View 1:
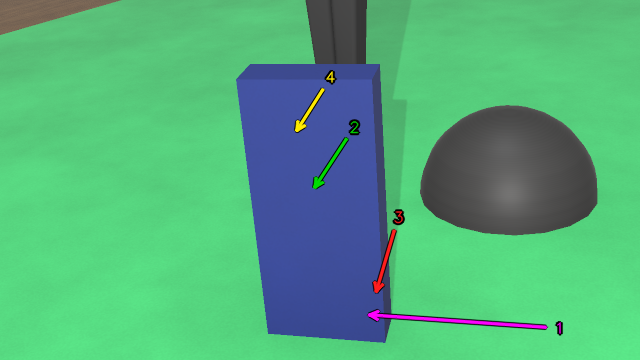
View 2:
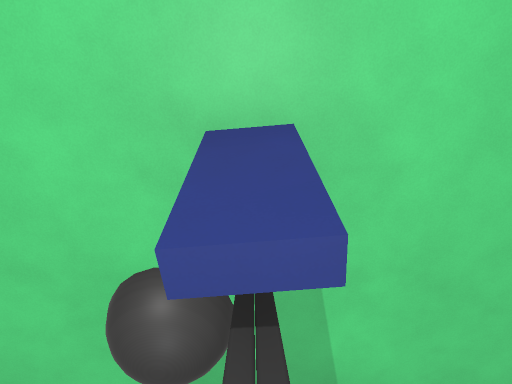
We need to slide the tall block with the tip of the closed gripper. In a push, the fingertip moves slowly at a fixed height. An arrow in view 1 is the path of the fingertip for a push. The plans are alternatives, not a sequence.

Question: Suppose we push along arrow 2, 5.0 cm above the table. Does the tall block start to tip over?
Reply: Yes

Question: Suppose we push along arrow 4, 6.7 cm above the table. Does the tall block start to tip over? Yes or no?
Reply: Yes
